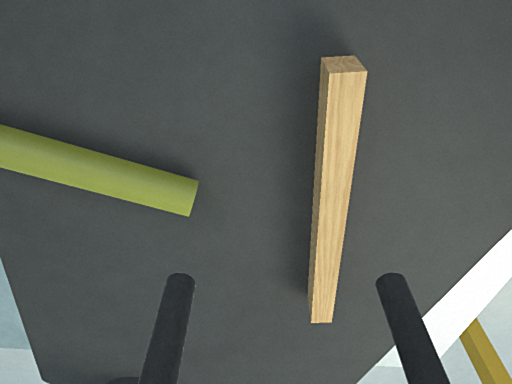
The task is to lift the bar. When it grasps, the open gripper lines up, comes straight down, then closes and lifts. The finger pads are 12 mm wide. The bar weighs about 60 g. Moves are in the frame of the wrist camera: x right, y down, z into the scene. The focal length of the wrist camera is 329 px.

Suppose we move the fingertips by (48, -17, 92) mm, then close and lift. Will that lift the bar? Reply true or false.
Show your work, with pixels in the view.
Open fingertips: (288, 221) and (395, 220)
Their height above the table: 15 mm
Way in: clear.
The fingers overlap it by 11 mm from their tips.
Width at the pads: 17 mm
Once gripped, the pads press on it head-on.
Weight: about 60 g
Center of mass: (327, 221), 2 mm horizontally from the middle of where it's gripped
The pads can hold that.
Answer: true
